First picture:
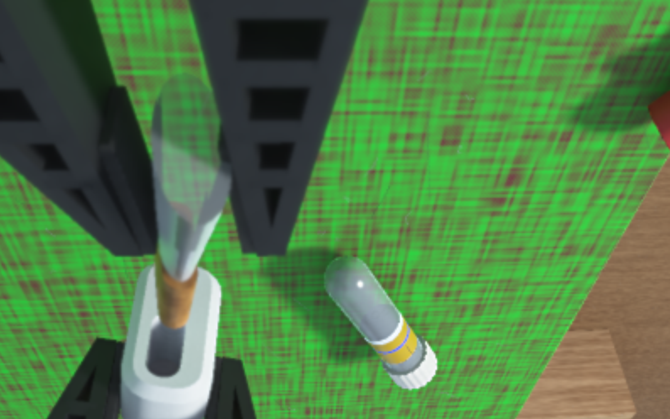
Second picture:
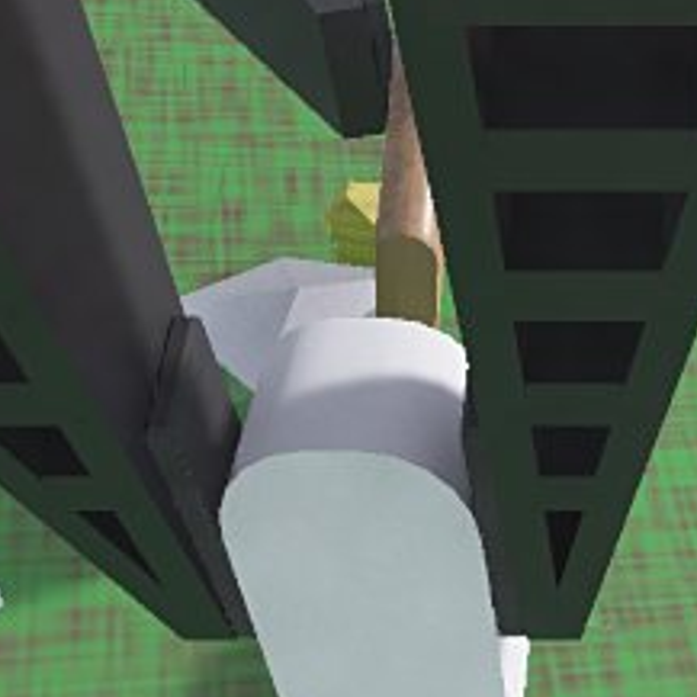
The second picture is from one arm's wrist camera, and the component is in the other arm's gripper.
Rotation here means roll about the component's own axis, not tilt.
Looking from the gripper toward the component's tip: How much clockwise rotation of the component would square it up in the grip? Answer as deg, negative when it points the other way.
+7.3

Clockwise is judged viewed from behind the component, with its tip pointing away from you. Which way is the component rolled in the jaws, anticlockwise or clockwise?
Anticlockwise
